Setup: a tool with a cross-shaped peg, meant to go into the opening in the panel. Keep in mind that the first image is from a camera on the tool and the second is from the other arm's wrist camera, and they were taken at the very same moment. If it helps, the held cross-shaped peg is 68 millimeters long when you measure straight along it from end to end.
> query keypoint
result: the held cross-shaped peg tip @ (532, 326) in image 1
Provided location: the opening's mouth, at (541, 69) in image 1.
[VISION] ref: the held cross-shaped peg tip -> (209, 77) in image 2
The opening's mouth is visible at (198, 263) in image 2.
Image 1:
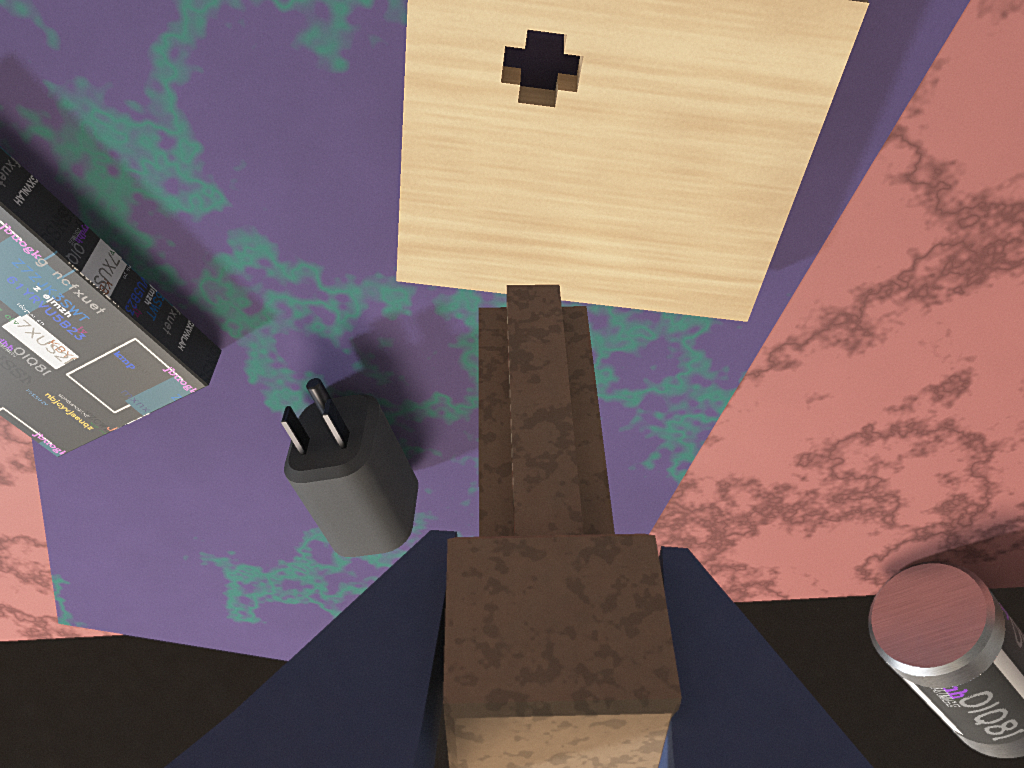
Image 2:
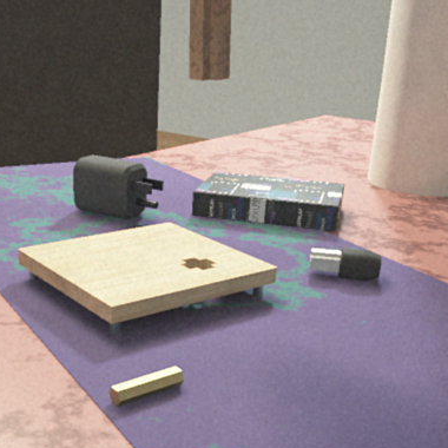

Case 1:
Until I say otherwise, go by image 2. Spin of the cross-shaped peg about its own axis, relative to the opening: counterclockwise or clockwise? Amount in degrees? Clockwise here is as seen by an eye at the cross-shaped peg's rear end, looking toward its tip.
Counterclockwise, 6 degrees
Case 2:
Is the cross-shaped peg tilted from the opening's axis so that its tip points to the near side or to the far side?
Far side
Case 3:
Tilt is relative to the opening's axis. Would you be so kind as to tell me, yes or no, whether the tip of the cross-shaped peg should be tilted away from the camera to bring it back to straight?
No
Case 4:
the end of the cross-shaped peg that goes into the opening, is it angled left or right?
right
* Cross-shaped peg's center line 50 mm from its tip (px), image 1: (549, 612)
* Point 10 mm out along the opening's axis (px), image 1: (540, 92)
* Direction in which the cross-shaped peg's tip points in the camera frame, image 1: [-0.03, -0.70, 0.71]
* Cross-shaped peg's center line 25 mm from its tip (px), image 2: (210, 13)
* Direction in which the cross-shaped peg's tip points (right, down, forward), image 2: [0.02, 0.89, 0.46]
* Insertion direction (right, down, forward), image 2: [-0.03, 0.90, 0.43]
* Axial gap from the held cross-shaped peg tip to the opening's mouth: 83.4 mm
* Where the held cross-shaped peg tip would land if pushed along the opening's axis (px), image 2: (198, 263)
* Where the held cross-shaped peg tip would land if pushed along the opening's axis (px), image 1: (541, 70)
